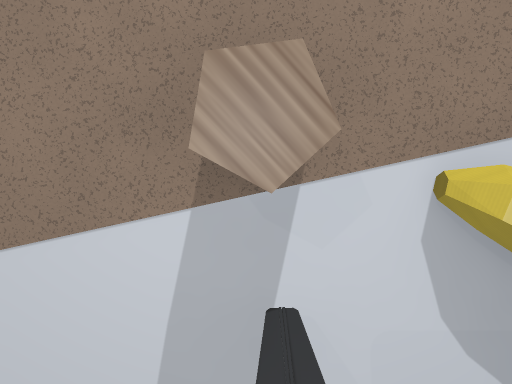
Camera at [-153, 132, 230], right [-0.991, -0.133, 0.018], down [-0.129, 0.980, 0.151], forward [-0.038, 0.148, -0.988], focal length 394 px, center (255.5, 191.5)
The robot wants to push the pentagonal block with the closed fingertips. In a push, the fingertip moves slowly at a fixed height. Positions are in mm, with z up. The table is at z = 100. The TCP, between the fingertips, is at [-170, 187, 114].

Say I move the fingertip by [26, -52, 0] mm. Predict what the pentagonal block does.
It slides, and turns clockwise by about 20° (seen from above).

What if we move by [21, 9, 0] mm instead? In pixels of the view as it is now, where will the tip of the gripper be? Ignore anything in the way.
[212, 331]
